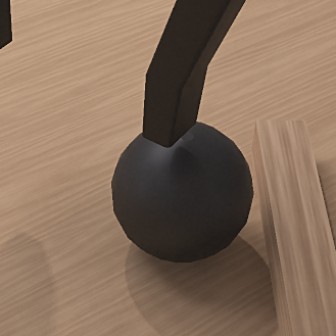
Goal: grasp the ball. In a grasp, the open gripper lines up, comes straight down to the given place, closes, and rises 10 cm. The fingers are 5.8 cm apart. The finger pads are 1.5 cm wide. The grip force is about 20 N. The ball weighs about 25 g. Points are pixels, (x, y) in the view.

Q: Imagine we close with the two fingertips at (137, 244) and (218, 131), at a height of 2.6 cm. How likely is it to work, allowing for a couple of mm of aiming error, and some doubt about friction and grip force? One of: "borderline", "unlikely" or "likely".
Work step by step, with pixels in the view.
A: Way in: clear.
The fingers overlap it by 1.7 cm from their tips.
Width at the pads: 4.1 cm
Once gripped, the pads press on it about 10° from head-on.
Weight: about 25 g
Center of mass: (182, 191), 0.0 cm horizontally from the middle of where it's gripped
The pads can hold that.
Answer: likely
